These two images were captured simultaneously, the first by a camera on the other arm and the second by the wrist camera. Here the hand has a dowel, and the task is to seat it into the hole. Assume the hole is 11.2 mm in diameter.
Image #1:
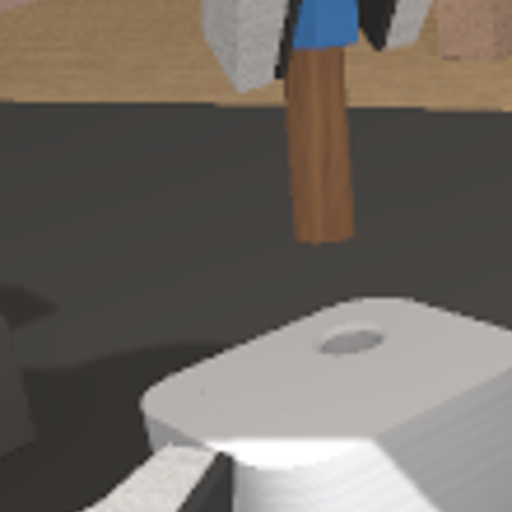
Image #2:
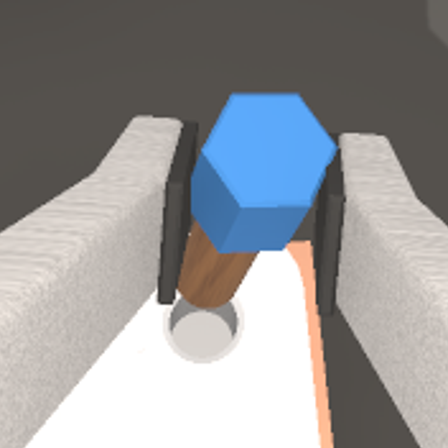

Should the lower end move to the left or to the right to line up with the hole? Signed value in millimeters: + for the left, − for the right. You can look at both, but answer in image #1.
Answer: -1.3
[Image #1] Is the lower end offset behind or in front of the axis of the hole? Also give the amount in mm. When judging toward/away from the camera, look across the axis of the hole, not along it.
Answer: 2.4 mm behind
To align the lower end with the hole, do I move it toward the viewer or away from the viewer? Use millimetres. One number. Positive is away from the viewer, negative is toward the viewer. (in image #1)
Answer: -2.4
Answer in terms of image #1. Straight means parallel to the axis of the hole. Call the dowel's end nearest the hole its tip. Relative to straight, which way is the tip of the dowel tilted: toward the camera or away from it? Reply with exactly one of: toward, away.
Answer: toward
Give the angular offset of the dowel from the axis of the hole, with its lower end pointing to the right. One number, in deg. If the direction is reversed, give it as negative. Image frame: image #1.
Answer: -5
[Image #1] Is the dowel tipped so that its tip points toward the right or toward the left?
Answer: Its tip points toward the left.
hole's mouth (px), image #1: (350,338)
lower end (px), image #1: (325,236)
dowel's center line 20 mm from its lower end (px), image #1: (316,117)
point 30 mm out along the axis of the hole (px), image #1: (322,169)
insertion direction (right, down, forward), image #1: [0.09, 0.93, 0.36]
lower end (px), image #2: (207,275)
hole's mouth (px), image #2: (203,321)
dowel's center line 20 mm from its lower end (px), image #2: (230,230)
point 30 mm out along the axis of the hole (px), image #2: (209,272)
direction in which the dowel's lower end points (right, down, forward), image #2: [-0.25, 0.53, 0.81]
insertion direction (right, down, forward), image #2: [-0.13, 0.49, 0.86]
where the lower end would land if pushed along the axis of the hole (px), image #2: (204,304)
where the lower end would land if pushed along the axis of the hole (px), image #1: (342,334)
